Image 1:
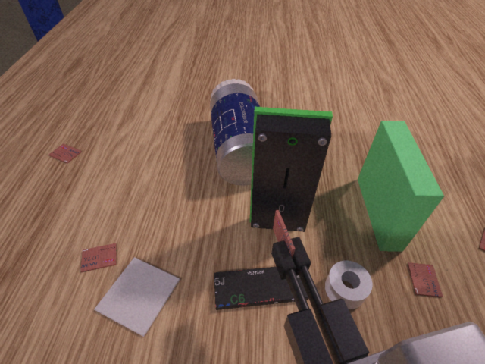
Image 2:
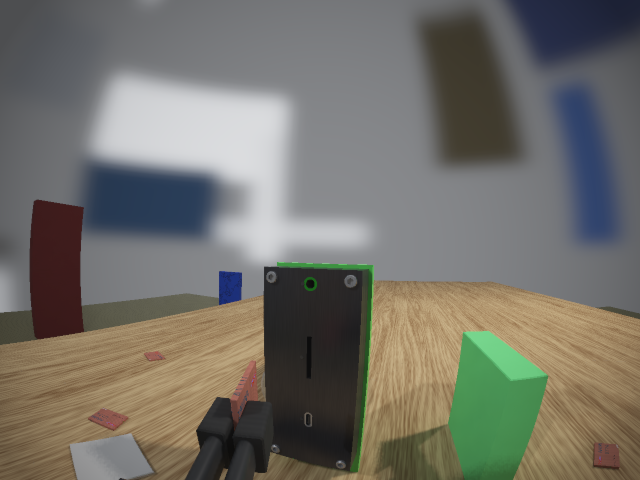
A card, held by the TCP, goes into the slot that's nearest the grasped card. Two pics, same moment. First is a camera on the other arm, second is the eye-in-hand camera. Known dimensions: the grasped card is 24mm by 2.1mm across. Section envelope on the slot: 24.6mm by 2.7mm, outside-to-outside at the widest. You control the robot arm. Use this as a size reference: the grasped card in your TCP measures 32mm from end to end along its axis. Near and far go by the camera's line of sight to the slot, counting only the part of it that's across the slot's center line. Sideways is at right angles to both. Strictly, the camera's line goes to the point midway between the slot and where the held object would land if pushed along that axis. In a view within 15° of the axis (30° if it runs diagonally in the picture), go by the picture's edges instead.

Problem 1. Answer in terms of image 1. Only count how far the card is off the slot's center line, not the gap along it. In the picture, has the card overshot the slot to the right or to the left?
It has overshot to the left.
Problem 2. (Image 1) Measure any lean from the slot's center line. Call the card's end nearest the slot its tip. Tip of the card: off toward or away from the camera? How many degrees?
Toward, 3°
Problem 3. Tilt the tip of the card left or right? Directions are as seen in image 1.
Right
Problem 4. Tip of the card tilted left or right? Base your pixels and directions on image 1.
Left
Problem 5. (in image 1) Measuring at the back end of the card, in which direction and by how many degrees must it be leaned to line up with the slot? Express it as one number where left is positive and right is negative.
+21°
